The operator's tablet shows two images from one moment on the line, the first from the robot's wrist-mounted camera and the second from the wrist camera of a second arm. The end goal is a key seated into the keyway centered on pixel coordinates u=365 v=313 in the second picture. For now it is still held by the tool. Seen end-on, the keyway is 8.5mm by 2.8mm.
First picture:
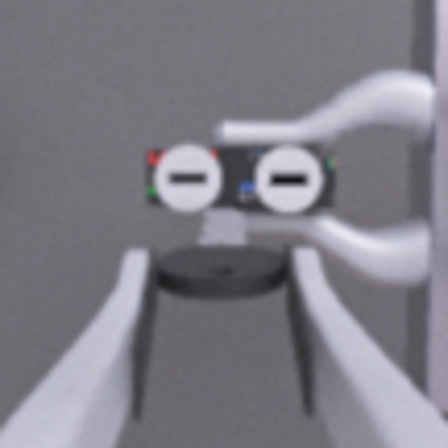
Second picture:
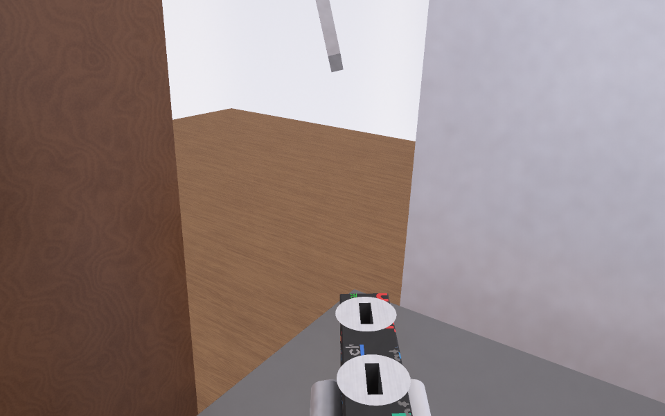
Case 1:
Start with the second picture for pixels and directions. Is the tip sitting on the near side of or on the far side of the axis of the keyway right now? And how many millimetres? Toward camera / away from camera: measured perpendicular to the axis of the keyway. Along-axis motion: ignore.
7.4 mm to the near side

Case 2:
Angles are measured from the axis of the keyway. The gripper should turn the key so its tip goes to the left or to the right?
So the tip goes to the left.

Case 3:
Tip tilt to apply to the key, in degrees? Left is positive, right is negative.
+12°

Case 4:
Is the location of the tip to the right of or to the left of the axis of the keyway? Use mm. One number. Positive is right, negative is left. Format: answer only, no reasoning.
-5.7

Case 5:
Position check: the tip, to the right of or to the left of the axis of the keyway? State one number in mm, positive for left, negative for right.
5.7

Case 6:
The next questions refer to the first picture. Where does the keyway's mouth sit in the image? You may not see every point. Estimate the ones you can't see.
(188, 178)

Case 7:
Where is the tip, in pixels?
(219, 214)

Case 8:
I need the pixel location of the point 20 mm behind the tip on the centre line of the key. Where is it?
(220, 245)

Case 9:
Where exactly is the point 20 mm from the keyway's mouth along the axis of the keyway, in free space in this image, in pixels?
(185, 178)

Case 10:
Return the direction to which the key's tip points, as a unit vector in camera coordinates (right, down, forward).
[0.02, -0.26, 0.97]

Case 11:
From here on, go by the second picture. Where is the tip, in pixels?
(337, 70)

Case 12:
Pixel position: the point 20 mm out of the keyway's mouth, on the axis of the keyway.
(366, 232)

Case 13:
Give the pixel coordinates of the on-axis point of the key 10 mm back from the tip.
(324, 9)

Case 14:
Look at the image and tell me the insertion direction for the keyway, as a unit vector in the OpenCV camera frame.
[0.01, 0.93, 0.37]

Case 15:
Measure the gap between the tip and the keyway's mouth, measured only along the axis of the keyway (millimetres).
54.2

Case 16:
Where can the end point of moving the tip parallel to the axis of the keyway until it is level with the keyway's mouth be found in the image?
(339, 332)

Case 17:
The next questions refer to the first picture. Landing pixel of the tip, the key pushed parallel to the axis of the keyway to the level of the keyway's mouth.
(221, 206)

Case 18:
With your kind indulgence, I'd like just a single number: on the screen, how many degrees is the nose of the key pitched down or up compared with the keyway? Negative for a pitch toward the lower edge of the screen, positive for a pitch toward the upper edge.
+12°

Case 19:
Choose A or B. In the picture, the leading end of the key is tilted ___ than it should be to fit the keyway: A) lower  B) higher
B

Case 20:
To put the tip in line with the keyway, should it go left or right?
left

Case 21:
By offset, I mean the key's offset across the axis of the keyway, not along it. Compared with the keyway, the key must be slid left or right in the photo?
Left
